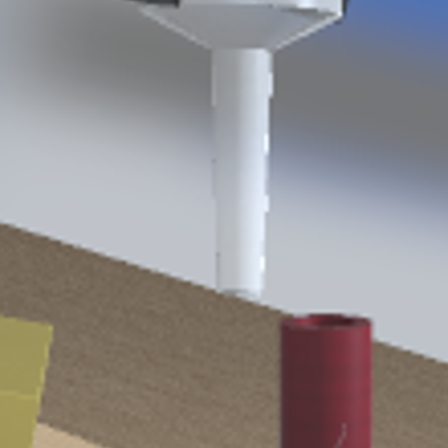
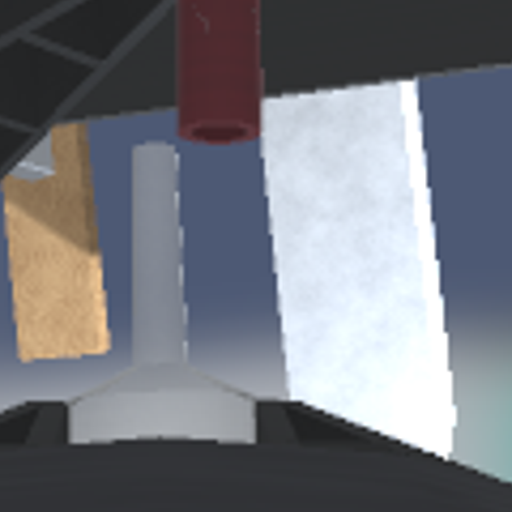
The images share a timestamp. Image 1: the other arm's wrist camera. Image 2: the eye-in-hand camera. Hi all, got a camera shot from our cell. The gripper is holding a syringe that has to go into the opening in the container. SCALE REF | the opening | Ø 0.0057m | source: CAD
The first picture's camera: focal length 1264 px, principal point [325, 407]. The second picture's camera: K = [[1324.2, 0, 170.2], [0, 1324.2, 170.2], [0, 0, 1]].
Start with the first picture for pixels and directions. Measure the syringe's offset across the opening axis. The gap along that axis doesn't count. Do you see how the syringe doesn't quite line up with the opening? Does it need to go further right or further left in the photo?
It needs to go further right.
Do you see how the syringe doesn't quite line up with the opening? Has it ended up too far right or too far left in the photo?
It's ended up too far left.
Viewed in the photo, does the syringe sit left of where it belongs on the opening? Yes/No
Yes
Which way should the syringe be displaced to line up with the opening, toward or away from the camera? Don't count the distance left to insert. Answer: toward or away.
away
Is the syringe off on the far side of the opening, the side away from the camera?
No
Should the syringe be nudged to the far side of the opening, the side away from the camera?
Yes
